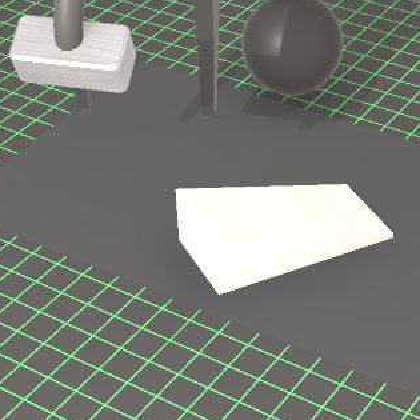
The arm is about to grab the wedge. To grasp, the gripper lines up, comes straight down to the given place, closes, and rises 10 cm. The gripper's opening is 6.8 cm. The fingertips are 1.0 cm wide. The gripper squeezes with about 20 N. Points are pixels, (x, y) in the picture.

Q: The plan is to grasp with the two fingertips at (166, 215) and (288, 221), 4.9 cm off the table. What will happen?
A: The fingers miss it, and close on air.
